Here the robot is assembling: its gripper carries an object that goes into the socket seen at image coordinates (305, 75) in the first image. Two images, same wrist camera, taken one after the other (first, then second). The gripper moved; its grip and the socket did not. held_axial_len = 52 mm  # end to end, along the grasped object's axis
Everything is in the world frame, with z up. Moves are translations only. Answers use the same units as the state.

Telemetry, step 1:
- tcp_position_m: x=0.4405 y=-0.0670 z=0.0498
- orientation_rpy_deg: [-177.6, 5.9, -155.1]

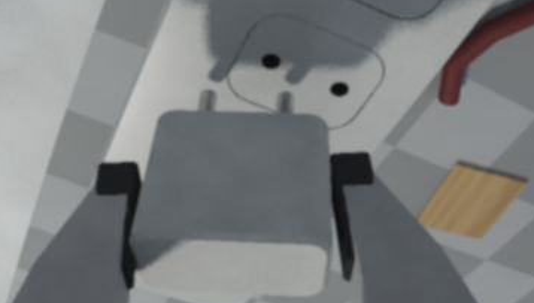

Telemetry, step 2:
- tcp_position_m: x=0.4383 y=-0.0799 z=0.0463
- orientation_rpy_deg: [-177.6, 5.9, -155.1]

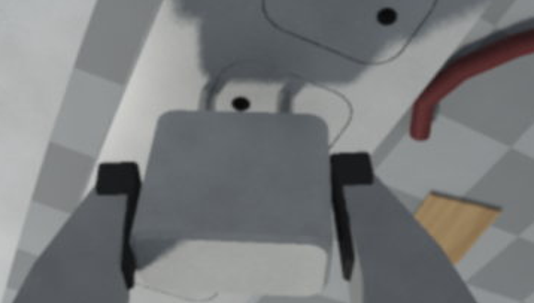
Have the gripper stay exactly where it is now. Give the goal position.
x=0.4383 y=-0.0799 z=0.0463
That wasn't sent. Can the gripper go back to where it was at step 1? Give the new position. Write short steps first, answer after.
Now at x=0.4383 y=-0.0799 z=0.0463
Move by x=0.0022 y=0.0129 z=0.0035
x: 0.4383 + 0.0022 = 0.4405
y: -0.0799 + 0.0129 = -0.0670
z: 0.0463 + 0.0035 = 0.0498
Answer: x=0.4405 y=-0.0670 z=0.0498
